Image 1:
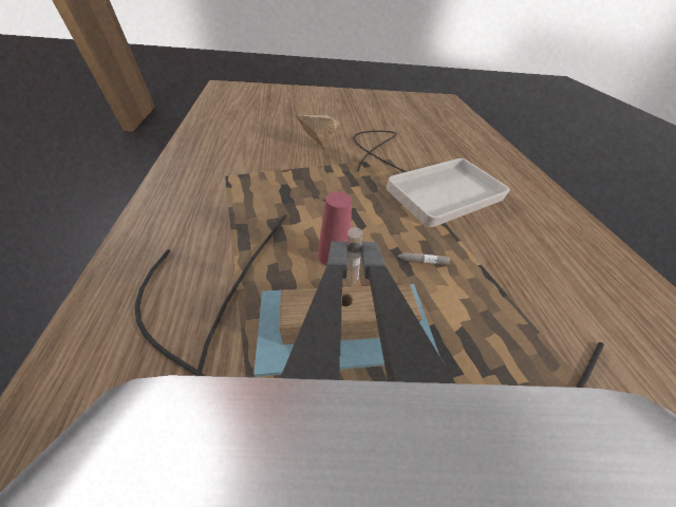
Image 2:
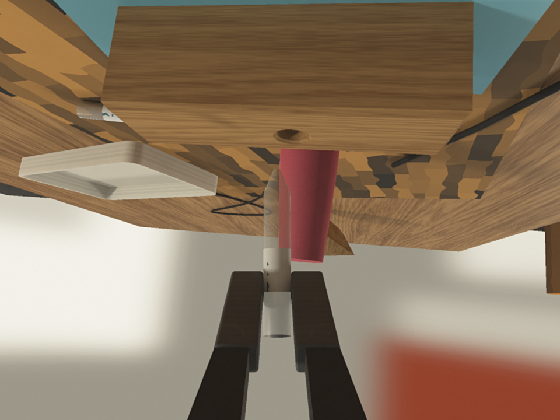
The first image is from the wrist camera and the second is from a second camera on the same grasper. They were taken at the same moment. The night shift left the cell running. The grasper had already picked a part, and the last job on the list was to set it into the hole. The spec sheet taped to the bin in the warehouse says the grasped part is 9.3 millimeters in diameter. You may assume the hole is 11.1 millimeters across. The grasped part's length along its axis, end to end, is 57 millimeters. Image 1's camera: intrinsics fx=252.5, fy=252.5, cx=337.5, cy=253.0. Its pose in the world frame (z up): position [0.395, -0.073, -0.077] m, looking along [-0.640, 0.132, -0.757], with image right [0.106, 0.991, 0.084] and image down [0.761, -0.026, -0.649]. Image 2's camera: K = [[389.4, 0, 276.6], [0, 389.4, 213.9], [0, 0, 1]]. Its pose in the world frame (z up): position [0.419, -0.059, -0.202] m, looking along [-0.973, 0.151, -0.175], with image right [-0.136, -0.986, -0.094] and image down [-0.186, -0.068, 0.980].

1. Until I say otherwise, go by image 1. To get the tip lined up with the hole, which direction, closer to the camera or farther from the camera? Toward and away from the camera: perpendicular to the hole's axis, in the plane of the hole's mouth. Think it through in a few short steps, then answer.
Image 1: tip at (352, 283), hole at (345, 299)
Image 2: tip at (277, 169), hole at (292, 137)
Let g be the gap along the axis, d the offset away from image 1's camera, and s the offset to the right in image 1
s ≈ 2.4 mm
In image 1 it looks 13.5 mm out along the axis: 0.51 g + 0.86 d - 0.01 s = 13.5
In image 2 it looks 11.7 mm out along the axis: 0.93 g + 0.36 d - 0.07 s = 11.7
Solving: g = 8.7 mm, d = 10.6 mm
Answer: Closer
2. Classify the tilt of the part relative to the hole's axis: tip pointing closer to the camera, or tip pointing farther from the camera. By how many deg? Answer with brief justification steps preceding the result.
If it were straight, the part would be seen about 35° from end-on
It's seen about 33° from end-on
Its back end leans 35 - 33 = 2° closer to the camera, so its tip points farther from the camera
Answer: 2° farther
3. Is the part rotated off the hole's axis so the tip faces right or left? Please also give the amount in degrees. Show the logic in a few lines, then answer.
Tip at (352, 283)
50 mm back along its center line: (354, 240)
If it were straight, that would be at (362, 239)
The difference has a component of 7.1 px left
At about 1.57 px/mm, that's 7.1 / 1.57 = 4.5 mm
Its back end leans asin(4.5 / 50) = 5° that way, so its tip points right
Answer: 5° right
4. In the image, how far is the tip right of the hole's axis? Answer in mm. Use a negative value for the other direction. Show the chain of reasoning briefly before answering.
Tip at (352, 283), hole at (345, 299)
Gap along the axis ≈ 8.7 mm
Pushed straight in, it lands at (350, 289)
Its miss has a component of 3.0 px right
Scale that way ≈ 1.25 px/mm
Offset = 3.0 / 1.25 = 2.4 mm
Answer: 2.4
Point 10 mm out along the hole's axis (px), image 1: (346, 292)
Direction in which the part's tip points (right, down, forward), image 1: [0.01, 0.64, 0.77]
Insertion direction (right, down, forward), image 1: [-0.08, 0.65, 0.76]
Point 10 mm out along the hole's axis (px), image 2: (289, 165)
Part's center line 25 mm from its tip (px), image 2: (277, 239)
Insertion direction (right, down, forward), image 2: [0.09, -0.98, 0.17]
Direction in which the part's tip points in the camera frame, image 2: [0.00, -0.98, 0.19]
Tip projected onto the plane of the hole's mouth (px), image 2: (279, 146)
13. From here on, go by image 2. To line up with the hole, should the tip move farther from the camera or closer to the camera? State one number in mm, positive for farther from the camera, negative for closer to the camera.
-10.0
